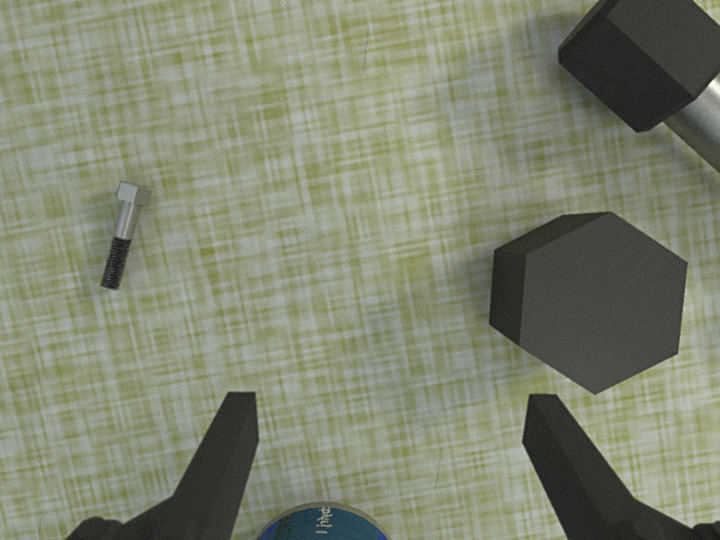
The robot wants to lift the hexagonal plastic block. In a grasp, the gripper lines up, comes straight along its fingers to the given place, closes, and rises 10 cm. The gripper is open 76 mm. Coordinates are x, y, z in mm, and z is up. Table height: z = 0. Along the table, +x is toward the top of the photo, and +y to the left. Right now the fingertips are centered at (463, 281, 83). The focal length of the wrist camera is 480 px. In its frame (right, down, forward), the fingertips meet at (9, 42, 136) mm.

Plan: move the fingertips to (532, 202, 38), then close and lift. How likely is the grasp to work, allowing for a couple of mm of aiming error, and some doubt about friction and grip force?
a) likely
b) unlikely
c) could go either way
b

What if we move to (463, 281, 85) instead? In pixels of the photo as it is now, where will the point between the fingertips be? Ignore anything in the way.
(392, 421)

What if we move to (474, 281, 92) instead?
(394, 391)

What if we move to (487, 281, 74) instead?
(389, 326)

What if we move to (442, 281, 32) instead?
(382, 418)

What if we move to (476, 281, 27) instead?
(382, 329)

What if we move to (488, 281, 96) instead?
(395, 339)

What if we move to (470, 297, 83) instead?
(334, 391)
